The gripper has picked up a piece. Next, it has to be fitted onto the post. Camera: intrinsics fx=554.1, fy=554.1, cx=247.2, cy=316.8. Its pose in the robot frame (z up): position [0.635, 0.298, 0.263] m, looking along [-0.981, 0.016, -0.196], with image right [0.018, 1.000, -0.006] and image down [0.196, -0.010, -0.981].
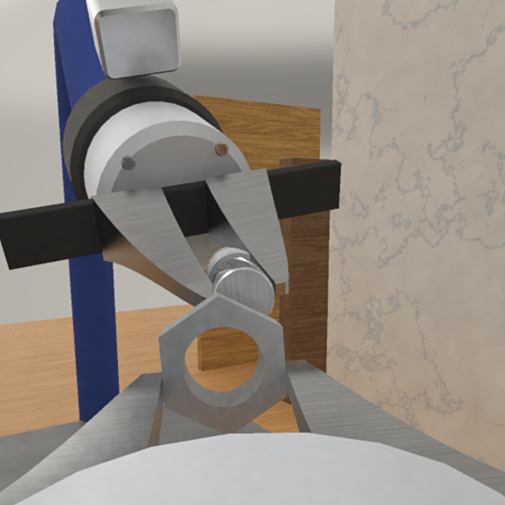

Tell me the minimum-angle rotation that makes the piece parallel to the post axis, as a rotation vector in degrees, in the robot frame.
[0, 4, -1]

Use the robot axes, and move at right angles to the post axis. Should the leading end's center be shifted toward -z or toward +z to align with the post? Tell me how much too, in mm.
11.5 mm +z

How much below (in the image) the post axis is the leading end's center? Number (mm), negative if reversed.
11.6

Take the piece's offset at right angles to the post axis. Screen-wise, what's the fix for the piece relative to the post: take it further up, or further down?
Take it further up on the screen.

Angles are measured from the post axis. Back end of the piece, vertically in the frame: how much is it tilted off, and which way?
4°, up

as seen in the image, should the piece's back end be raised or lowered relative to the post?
it should be lowered.

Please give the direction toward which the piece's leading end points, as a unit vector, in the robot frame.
[-0.99, -0.06, -0.08]

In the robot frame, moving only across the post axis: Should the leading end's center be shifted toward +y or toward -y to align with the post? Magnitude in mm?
5.9 mm +y

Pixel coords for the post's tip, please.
(244, 298)

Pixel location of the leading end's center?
(221, 355)

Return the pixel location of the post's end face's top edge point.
(244, 269)

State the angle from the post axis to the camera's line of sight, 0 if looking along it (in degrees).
9

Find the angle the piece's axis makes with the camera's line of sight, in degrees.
11

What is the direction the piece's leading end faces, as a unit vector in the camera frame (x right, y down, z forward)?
[-0.08, -0.11, 0.99]

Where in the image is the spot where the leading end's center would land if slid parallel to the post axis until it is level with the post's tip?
(220, 344)
